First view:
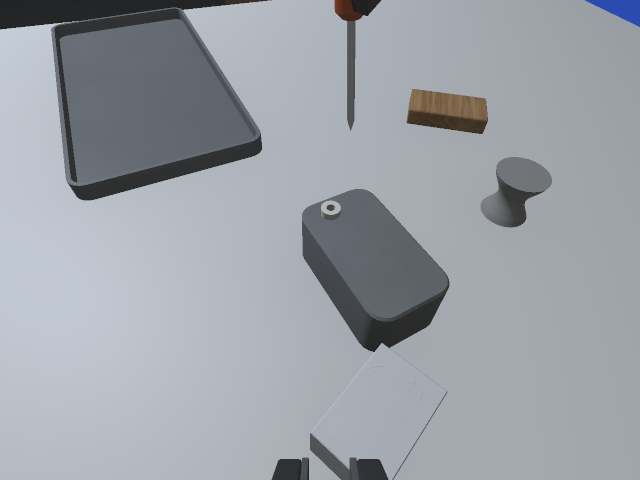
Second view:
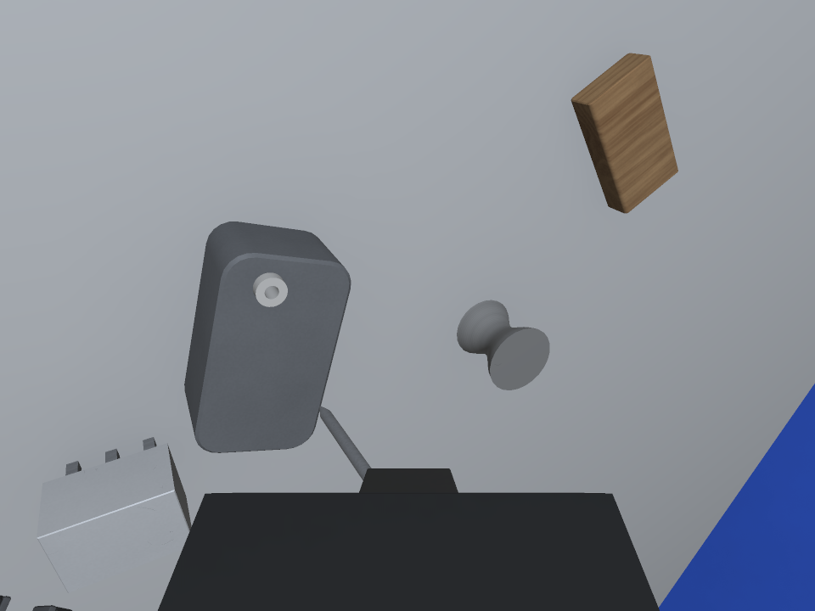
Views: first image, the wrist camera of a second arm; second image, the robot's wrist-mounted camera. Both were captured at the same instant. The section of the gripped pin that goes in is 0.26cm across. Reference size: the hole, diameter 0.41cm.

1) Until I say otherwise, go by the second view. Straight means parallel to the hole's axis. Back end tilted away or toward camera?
toward
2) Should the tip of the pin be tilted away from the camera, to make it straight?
No
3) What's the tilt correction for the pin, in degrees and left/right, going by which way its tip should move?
4° right
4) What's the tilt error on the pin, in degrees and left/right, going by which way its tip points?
4° left
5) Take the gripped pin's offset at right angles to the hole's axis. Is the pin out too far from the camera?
Yes
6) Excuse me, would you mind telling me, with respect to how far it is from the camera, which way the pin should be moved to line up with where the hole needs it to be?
Nearer the camera
